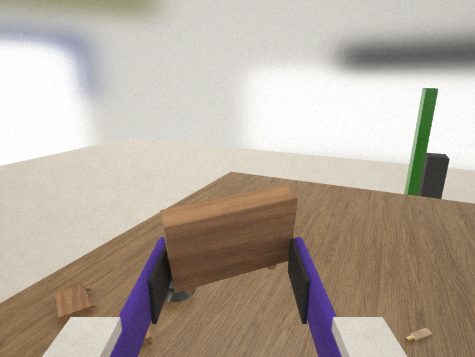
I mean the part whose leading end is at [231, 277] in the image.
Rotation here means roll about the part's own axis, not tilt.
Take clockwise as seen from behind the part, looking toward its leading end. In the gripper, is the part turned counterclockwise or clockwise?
Counterclockwise
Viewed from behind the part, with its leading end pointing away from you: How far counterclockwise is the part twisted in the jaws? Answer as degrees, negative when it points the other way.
20
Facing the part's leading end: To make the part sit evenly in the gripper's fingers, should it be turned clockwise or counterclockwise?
Counterclockwise
